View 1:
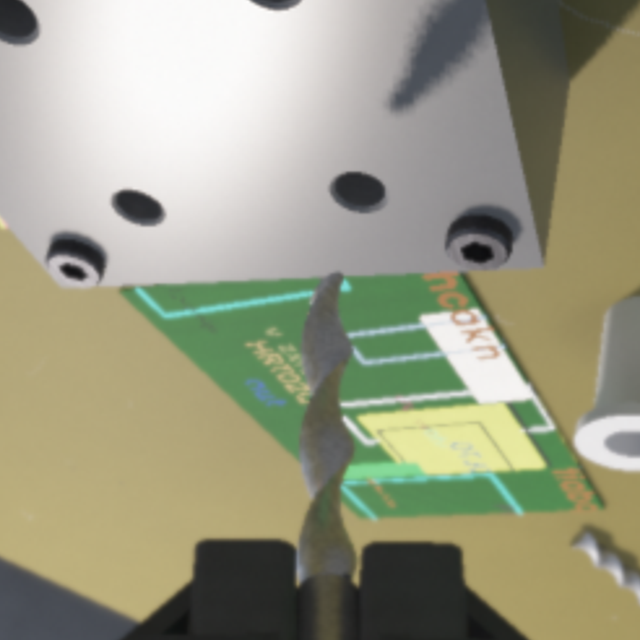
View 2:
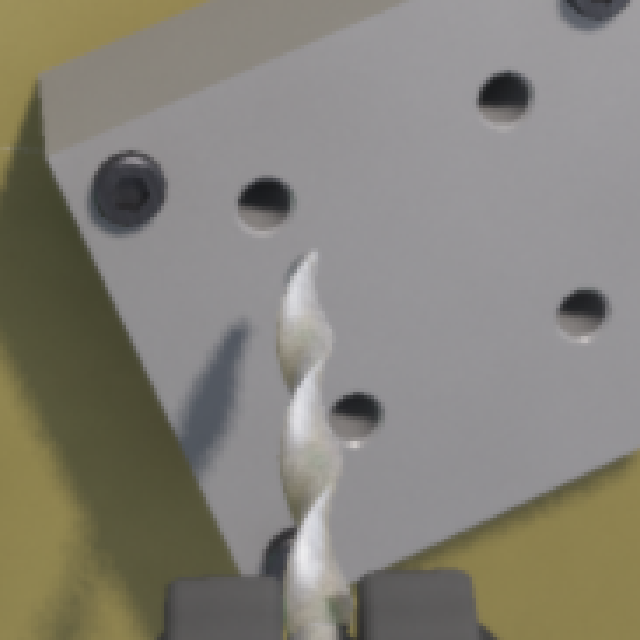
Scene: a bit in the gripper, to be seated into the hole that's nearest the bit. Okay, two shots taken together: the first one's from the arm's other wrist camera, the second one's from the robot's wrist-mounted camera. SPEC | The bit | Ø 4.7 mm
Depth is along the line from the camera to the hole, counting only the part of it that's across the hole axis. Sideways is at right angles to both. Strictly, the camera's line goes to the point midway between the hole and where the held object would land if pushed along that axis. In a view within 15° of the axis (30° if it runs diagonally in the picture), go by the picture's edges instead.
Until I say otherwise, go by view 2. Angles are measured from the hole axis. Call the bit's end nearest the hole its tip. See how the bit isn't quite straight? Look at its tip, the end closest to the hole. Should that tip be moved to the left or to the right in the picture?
Left

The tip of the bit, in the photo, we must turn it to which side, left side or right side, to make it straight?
left

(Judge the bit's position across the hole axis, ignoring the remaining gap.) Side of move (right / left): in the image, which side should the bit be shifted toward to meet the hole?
Left

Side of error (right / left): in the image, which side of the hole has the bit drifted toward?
Right

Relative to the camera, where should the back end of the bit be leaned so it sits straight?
Toward the camera

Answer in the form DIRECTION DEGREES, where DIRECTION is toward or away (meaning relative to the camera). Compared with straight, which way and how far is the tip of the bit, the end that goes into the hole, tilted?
toward 13.5

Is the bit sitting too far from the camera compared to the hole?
Yes
